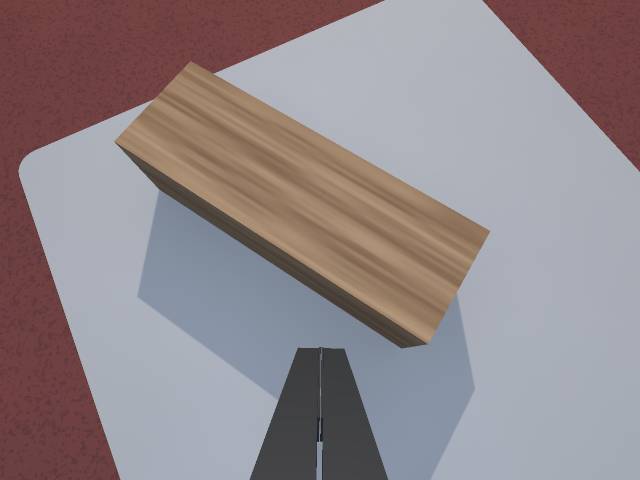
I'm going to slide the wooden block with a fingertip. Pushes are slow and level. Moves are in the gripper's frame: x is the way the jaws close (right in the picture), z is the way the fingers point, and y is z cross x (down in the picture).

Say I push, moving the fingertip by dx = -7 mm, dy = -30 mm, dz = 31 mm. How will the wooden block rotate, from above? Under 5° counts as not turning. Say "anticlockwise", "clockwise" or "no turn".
anticlockwise

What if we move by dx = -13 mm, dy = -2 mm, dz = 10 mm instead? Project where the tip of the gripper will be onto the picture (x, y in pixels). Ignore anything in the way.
(284, 333)

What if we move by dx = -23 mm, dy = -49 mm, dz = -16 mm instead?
(226, 259)
